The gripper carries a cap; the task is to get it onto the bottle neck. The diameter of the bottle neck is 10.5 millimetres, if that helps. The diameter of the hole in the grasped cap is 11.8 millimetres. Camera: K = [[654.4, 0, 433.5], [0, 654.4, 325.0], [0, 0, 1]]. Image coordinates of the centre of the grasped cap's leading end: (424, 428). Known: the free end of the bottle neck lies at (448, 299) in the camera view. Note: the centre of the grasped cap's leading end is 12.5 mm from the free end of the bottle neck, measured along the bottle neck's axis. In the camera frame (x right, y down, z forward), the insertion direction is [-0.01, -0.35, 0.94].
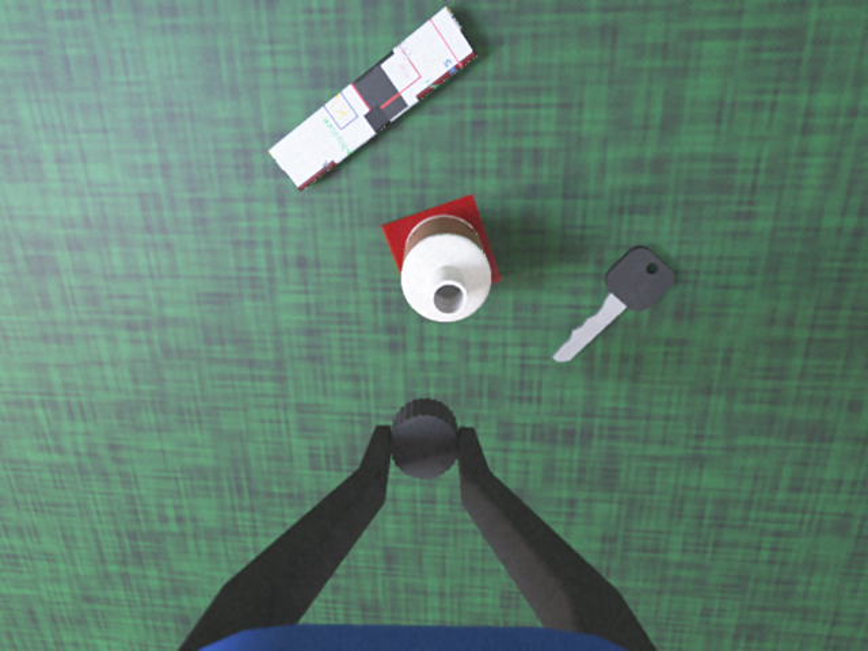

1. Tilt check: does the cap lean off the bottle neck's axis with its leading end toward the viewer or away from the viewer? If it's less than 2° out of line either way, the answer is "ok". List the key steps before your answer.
If it were straight, the cap would be seen about 29° from end-on
It's seen about 23° from end-on
Its back end leans 29 - 23 = 6° toward the viewer, so its leading end points away from the viewer
=> Away
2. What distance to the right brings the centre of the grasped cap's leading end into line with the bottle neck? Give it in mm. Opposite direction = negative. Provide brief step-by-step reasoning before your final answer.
Leading end at (424, 428), bottle neck at (448, 299)
Gap along the axis ≈ 12.5 mm
Pushed straight on, it lands at (424, 406)
Its miss has a component of 28.9 px to the left
Scale that way ≈ 3.59 px/mm
Offset = 28.9 / 3.59 = 8.1 mm
=> 8.1
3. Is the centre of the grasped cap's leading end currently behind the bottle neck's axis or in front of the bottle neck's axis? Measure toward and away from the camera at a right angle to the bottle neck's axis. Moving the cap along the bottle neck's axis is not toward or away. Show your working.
Leading end at (424, 428), bottle neck at (448, 299)
Gap along the axis ≈ 12.5 mm
Pushed straight on, it lands at (424, 406)
Its miss has a component of 106.4 px away from the viewer
Scale that way ≈ 3.31 px/mm
Offset = 106.4 / 3.31 = 32.1 mm
=> Behind
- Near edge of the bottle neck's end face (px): (448, 280)
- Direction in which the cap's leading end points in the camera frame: [-0.01, -0.25, 0.97]
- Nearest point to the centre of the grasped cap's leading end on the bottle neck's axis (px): (450, 314)
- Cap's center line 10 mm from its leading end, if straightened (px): (424, 447)
